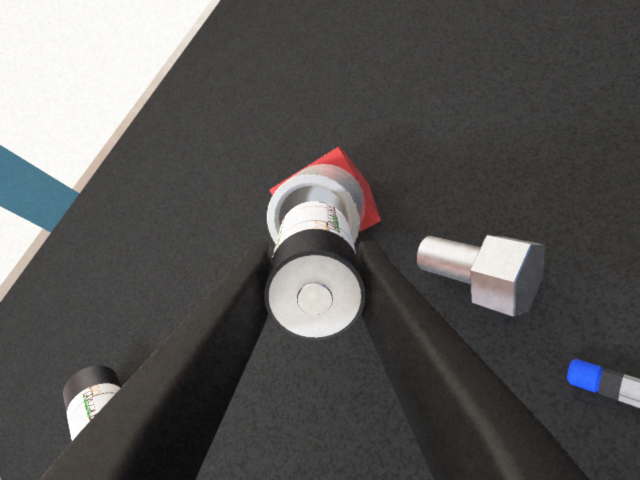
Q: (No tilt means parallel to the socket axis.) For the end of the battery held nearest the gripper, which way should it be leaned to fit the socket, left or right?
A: left
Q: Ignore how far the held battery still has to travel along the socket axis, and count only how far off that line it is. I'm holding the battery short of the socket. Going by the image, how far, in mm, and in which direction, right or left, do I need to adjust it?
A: 4 mm, left
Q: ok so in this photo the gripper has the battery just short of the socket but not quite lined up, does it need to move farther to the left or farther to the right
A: farther to the left
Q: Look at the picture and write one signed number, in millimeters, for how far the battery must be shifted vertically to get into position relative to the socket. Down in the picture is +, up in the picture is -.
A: -3 mm
